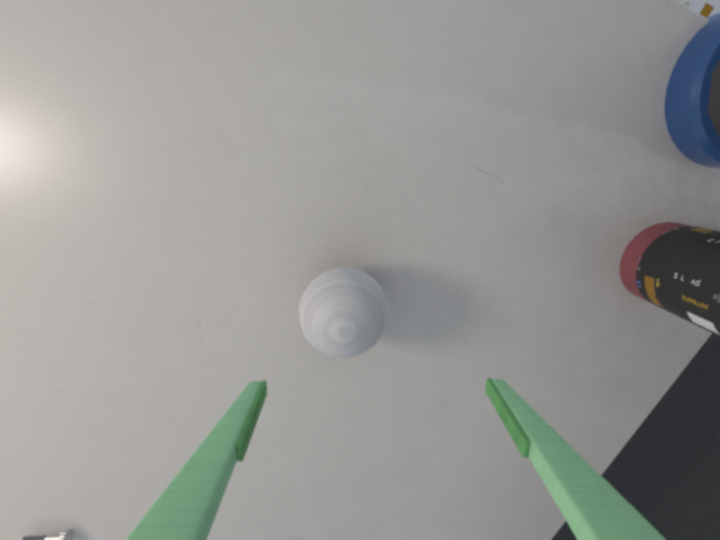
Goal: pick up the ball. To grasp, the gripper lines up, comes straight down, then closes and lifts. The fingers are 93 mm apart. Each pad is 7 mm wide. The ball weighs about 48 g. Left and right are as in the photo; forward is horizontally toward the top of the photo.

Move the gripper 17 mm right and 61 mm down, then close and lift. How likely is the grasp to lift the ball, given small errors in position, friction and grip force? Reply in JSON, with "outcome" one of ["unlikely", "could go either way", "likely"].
{"outcome": "unlikely"}

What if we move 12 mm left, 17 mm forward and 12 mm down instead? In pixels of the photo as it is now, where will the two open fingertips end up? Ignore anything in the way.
(242, 338) and (452, 336)

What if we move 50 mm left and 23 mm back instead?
(156, 434) and (368, 431)

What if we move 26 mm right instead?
(327, 385) and (544, 383)

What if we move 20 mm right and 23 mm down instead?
(319, 358) and (510, 356)

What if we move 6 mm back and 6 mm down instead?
(270, 391) and (479, 389)

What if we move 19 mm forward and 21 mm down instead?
(273, 324) and (474, 322)

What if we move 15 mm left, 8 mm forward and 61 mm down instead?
(262, 312) and (424, 311)

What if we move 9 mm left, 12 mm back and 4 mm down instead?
(249, 404) and (458, 402)
